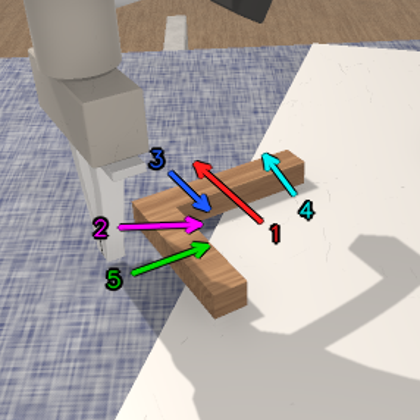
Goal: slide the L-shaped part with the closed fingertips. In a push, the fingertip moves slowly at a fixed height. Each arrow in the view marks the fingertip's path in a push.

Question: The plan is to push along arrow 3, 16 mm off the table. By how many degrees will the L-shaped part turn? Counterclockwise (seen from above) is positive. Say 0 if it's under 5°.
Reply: 0
